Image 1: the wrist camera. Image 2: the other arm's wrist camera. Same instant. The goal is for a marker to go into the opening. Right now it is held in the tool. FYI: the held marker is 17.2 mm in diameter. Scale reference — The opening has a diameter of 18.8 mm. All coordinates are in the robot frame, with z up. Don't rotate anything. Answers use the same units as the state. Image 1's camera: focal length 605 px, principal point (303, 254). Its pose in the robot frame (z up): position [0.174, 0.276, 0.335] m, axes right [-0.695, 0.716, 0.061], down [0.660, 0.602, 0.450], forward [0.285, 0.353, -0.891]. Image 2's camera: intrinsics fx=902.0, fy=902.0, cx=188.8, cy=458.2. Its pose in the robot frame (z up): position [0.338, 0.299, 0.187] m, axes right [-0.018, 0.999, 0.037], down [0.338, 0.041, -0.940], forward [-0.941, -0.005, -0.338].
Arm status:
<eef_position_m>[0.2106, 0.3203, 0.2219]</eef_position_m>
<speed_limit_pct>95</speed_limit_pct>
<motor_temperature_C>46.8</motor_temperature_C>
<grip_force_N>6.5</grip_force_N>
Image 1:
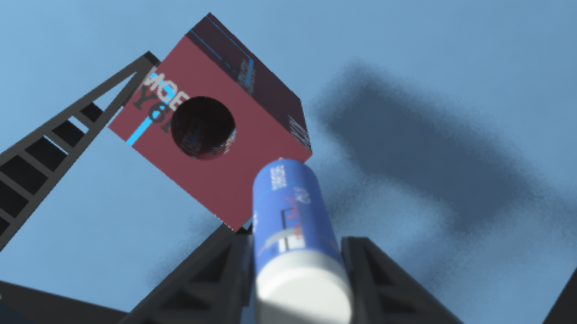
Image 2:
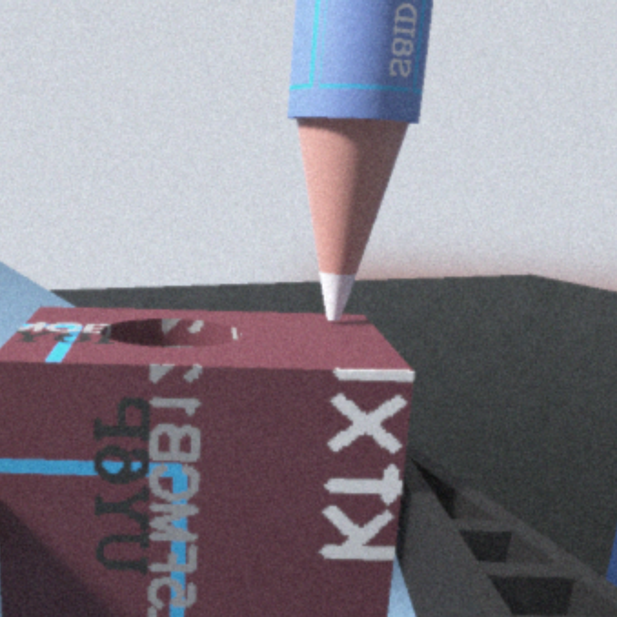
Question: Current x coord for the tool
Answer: 0.2106

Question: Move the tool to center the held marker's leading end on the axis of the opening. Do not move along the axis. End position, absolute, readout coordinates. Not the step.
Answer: [0.2193, 0.2975, 0.2216]
